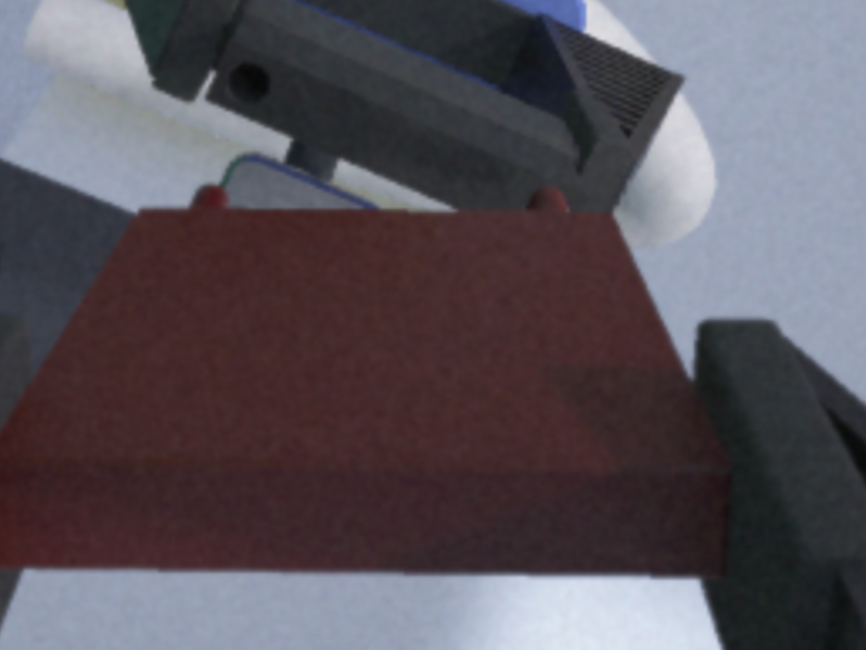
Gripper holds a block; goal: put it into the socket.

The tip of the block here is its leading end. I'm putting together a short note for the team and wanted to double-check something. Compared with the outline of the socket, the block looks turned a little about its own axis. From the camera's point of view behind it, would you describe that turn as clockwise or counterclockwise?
Counterclockwise

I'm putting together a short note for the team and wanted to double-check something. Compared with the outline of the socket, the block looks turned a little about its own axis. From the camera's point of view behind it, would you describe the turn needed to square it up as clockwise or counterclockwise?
Clockwise

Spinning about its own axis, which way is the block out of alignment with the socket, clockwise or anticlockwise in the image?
It's out anticlockwise.

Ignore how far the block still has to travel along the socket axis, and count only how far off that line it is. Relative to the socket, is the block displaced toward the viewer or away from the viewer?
Away from the viewer

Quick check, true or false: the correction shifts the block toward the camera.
True

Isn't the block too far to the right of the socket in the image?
No

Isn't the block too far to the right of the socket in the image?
No

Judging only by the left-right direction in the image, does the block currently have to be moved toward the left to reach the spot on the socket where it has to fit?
No
